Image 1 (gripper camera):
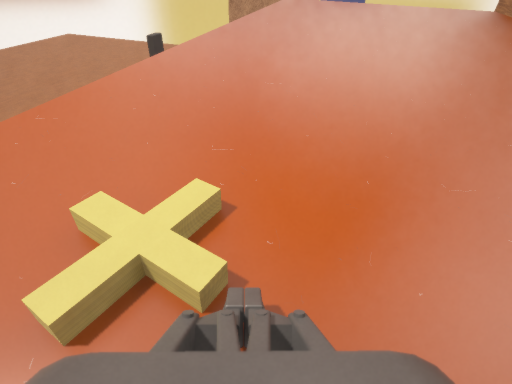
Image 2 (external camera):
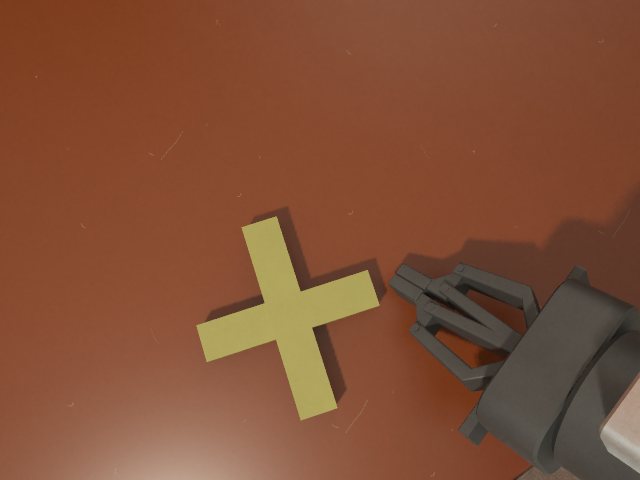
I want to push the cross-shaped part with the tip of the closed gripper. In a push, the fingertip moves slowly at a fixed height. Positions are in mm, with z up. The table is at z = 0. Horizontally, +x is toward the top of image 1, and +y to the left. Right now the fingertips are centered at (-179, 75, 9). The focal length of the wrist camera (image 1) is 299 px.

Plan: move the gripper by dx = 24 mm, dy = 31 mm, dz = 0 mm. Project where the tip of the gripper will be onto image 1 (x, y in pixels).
(190, 266)

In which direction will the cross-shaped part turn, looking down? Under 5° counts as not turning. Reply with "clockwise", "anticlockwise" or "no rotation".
no rotation

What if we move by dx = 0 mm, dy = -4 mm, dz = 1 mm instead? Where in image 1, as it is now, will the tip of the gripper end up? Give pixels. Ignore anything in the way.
(251, 305)

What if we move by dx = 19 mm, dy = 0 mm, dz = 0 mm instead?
(245, 275)
